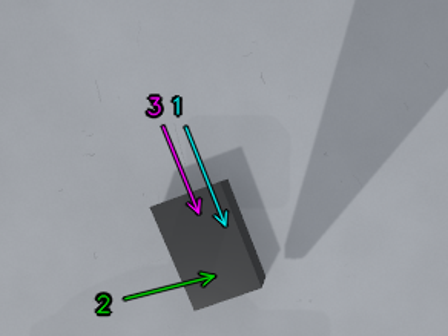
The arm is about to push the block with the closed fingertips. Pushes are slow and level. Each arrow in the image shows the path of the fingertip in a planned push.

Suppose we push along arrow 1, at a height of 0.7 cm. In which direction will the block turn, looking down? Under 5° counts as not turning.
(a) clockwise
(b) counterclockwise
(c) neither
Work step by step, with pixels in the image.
The push goes from (185, 127) to (225, 225).
In the image, it goes mostly down.
The center of mass is at (211, 243).
The push's line passes right of the center of mass.
Pushing down, right of the center of mass, turns it clockwise.
Answer: a
